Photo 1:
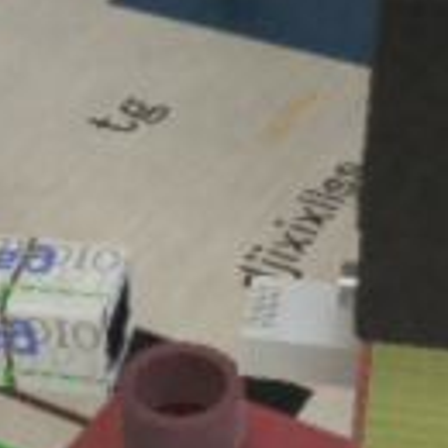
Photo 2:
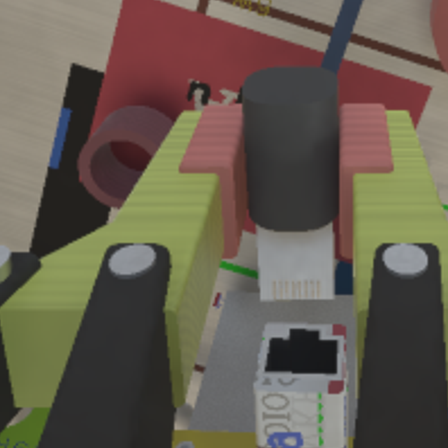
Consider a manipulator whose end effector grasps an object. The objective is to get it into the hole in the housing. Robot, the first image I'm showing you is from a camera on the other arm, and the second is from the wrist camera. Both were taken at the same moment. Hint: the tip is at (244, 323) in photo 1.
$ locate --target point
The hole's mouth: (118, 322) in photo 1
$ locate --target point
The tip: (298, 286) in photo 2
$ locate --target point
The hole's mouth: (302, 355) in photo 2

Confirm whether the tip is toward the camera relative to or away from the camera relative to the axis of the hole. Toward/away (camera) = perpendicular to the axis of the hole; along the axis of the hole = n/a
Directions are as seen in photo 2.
toward

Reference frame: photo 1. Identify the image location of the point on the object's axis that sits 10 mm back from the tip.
(323, 333)

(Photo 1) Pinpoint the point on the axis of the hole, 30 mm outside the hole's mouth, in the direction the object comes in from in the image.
(350, 348)

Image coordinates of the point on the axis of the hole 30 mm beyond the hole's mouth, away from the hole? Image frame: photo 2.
(297, 206)

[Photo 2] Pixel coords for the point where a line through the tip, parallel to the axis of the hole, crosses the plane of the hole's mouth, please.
(300, 366)

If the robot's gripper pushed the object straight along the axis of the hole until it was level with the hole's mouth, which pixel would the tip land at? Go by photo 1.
(117, 309)
